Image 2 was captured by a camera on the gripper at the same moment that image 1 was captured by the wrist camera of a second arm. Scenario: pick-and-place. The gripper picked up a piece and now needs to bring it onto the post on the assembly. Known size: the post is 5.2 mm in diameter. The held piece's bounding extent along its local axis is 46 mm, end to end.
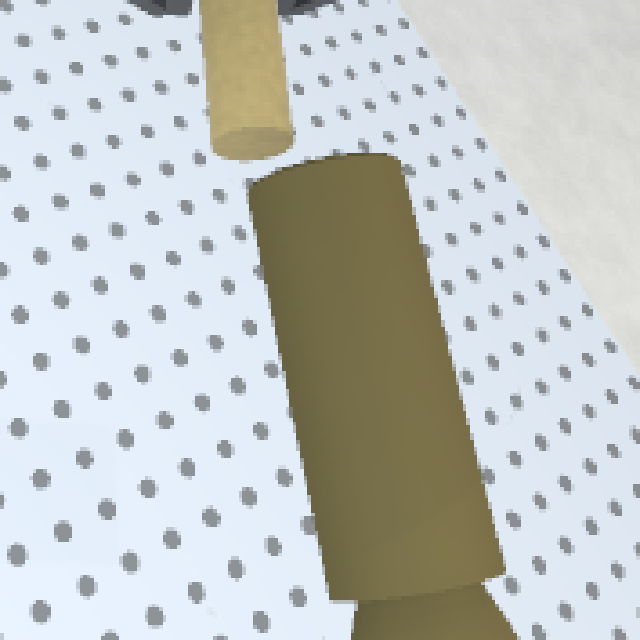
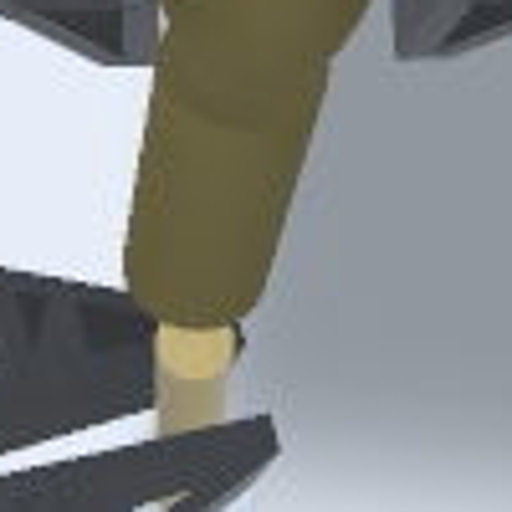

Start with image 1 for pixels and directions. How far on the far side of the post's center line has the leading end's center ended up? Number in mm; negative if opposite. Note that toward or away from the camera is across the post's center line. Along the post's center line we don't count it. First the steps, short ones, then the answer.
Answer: Image 1: leading end at (322, 175), post at (252, 144)
Image 2: leading end at (194, 268), post at (195, 341)
Let g be the gap along the axis, d the offset away from image 1's camera, and s the offset to the right in image 1
s ≈ 4.1 mm
In image 1 it looks 2.3 mm out along the axis: 0.92 g + 0.4 d - 0.01 s = 2.3
In image 2 it looks -0.4 mm across the axis (right is positive): 0.86 d - 0.52 s = -0.4
Solving: g = 1.7 mm, d = 2.0 mm
So: 2.0
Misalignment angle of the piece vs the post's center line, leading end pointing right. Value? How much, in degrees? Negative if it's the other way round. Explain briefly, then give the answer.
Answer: Leading end at (322, 175)
20 mm back along its center line: (401, 519)
If it were straight, that would be at (368, 520)
The difference has a component of 36.0 px right
At about 18.36 px/mm, that's 36.0 / 18.36 = 2.0 mm
Its rear end leans asin(2.0 / 20) = 6° that way, so its leading end points left
So: -6
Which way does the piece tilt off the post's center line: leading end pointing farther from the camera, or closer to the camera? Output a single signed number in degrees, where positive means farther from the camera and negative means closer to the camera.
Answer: -9
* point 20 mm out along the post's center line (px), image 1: (287, 486)
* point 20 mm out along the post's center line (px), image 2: (203, 228)
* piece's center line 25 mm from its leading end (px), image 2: (247, 43)
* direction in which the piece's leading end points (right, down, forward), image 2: [-0.12, 0.62, 0.78]
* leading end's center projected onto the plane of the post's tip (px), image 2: (193, 276)
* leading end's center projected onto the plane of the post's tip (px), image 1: (319, 150)
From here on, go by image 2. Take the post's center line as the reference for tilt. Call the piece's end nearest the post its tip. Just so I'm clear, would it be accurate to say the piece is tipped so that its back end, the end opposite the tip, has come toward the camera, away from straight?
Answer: No
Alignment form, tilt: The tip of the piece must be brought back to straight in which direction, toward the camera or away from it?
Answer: The tip must be brought back 10° away from the camera.
